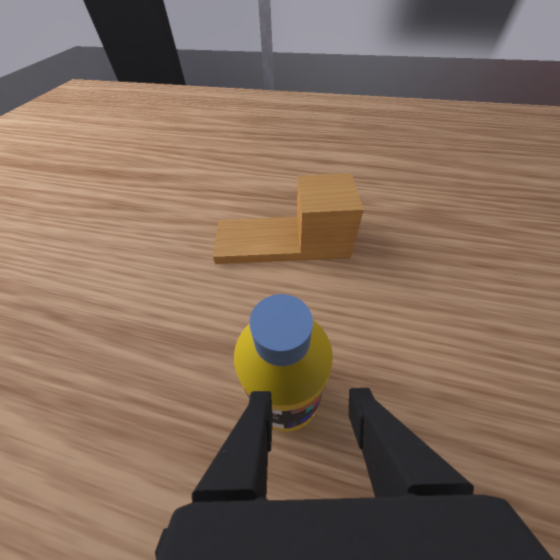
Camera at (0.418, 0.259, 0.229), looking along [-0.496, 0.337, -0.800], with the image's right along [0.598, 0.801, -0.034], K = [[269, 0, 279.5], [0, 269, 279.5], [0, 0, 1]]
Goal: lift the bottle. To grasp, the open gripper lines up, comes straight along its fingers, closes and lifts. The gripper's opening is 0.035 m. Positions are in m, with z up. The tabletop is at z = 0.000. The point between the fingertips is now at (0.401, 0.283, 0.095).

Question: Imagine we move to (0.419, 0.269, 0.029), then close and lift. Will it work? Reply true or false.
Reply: false

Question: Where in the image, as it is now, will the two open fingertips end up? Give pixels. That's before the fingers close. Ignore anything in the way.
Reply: (276, 469) and (334, 467)
